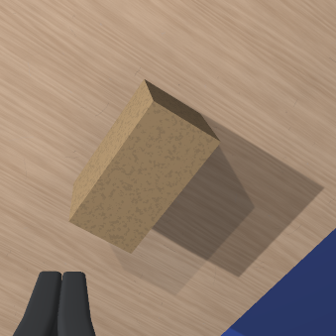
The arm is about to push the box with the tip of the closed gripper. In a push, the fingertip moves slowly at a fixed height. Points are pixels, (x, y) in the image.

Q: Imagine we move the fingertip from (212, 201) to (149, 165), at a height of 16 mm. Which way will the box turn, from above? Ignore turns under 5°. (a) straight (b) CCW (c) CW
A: a

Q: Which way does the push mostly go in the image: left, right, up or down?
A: left
